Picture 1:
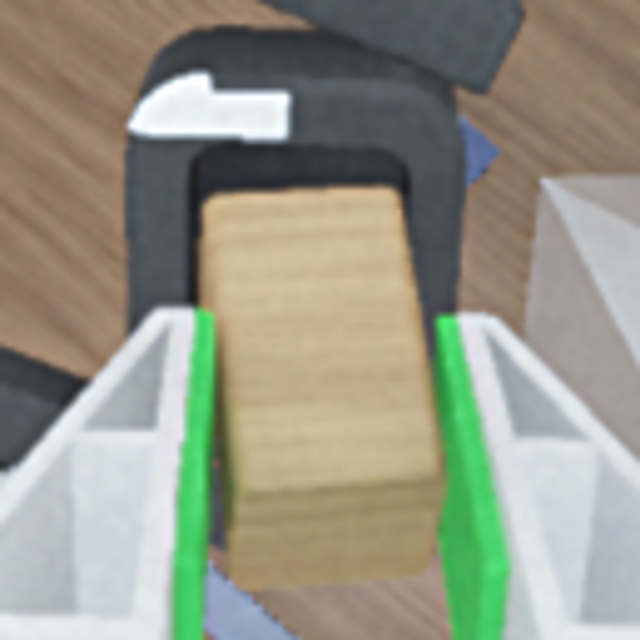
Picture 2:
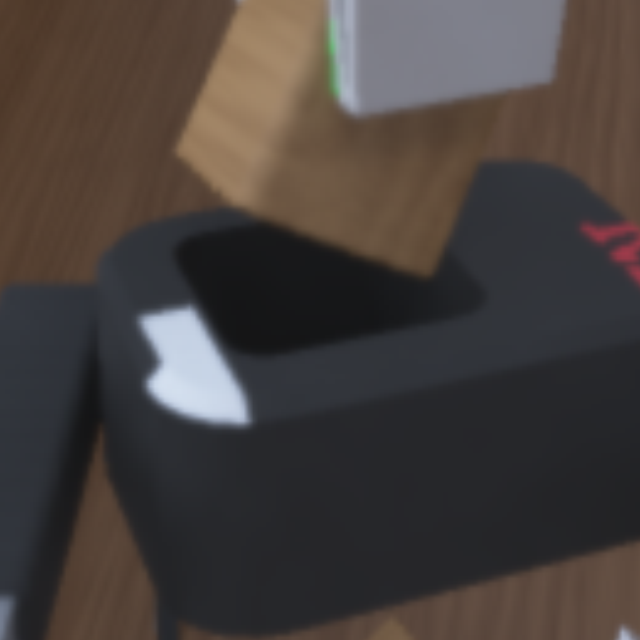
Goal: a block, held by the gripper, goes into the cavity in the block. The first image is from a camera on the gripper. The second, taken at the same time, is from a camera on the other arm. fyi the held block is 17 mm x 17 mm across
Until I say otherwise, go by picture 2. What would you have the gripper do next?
Tilt the block's rear end 25 degrees left and 18 degrees closer to the camera, pivoting on its tip. Shift the block 1.9 mm right. Then slide it straight in.
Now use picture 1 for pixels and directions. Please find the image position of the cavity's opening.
(297, 248)
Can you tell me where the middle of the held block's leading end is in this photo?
(296, 249)
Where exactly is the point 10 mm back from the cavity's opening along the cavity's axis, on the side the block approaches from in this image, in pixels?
(295, 292)
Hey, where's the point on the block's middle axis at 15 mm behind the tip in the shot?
(316, 389)
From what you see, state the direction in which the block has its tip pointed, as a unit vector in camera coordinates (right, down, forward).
[-0.11, -0.82, 0.56]
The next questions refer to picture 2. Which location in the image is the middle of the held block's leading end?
(298, 216)
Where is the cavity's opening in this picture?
(325, 273)
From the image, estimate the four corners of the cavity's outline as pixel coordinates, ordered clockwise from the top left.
(162, 240), (400, 196), (501, 308), (235, 364)
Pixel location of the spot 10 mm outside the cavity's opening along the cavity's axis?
(322, 150)
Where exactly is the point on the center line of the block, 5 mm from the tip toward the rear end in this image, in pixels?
(325, 154)
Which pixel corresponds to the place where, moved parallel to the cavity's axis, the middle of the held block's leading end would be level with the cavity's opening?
(300, 278)
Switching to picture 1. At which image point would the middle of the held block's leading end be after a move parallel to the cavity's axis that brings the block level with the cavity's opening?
(297, 228)
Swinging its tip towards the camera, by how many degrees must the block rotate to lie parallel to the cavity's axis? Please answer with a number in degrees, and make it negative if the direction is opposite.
-29
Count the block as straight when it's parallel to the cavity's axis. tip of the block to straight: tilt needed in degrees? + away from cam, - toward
+29°
